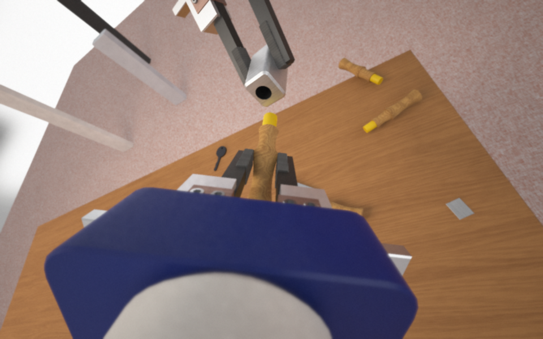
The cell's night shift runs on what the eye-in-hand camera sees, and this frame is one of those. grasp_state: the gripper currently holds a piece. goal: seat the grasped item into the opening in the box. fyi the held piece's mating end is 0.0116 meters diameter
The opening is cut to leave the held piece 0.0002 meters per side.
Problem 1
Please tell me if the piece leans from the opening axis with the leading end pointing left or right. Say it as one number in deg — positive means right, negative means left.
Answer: 0

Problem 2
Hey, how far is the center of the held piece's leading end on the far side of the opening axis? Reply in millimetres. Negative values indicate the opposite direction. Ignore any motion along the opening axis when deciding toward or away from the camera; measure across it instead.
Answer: 20.5

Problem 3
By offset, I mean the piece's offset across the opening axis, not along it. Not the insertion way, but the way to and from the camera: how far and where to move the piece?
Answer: 20.5 mm closer to the camera

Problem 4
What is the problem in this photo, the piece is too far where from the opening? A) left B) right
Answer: B

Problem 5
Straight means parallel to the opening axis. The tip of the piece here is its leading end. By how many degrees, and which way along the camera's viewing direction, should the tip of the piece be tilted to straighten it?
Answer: 2° away from the camera
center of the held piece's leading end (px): (270, 117)
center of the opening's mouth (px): (263, 93)
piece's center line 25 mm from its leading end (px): (267, 140)
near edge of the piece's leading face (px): (271, 112)
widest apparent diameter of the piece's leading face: 13 px
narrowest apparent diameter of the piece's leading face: 9 px
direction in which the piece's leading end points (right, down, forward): [0.09, -0.87, 0.49]
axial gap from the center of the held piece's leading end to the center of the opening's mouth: 3.0 mm
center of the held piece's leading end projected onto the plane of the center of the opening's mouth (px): (270, 114)
